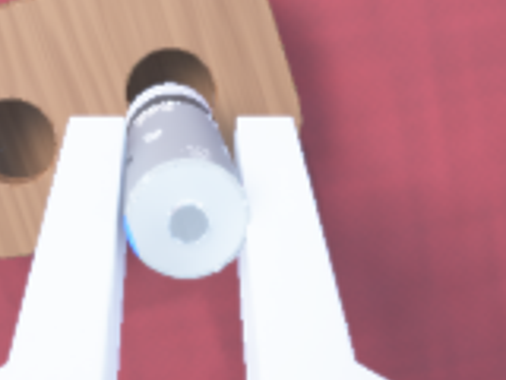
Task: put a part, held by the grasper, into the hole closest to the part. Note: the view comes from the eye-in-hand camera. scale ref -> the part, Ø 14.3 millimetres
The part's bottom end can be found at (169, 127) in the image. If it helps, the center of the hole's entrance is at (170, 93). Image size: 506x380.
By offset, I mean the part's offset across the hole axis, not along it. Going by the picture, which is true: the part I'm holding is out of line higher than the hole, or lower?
lower

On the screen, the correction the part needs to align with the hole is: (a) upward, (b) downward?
(a) upward

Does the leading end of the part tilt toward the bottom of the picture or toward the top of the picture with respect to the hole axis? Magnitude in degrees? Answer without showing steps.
0°

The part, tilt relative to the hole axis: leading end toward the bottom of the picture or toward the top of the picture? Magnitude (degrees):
0°

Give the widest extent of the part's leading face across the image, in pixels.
89

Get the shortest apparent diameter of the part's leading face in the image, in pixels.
86

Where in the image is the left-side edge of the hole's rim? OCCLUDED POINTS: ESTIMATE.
(126, 93)

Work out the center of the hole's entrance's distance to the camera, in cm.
18.4 cm

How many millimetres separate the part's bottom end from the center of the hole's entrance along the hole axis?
Can't tell exactly when looking along the axis: roughly 7 to 26 mm. A look from the side would help.

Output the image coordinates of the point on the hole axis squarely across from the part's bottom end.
(169, 114)

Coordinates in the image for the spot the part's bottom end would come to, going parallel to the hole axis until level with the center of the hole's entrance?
(170, 106)

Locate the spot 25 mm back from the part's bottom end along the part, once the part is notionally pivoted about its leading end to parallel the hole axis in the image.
(167, 165)
